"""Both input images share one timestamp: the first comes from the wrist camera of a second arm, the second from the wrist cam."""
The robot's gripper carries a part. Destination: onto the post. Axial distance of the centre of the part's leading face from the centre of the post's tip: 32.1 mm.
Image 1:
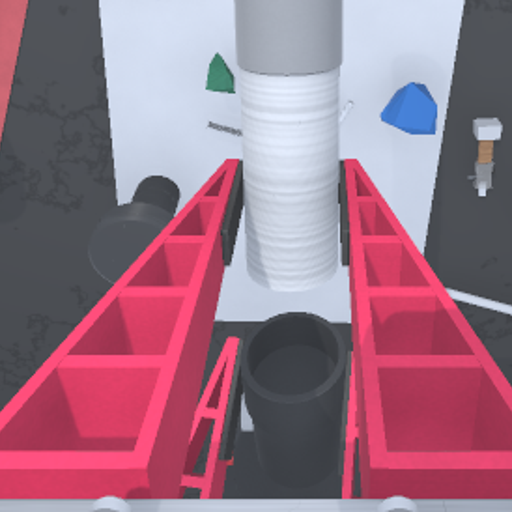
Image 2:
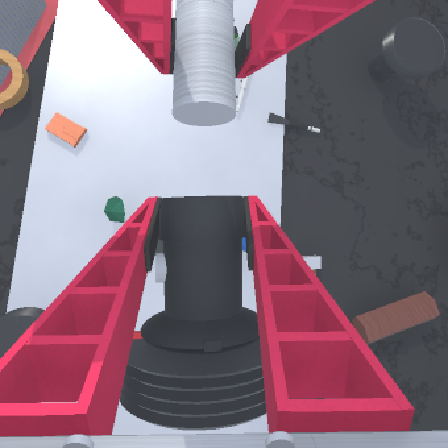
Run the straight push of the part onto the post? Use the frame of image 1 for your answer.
No. Swing the part's rear end 3° left and 9° to the near side, pivoting on its leading end. Move the part 3.8 mm to the near side. Then slide it straight on.
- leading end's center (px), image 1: [293, 352]
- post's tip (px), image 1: [292, 263]
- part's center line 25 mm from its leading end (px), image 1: [297, 410]
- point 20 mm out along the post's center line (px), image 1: [293, 326]
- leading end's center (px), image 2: [202, 197]
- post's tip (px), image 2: [204, 114]
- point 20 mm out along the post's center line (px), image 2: [204, 163]
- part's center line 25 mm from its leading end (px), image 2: [203, 267]
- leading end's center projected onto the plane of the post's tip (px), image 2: [202, 118]
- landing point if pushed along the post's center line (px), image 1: [291, 255]
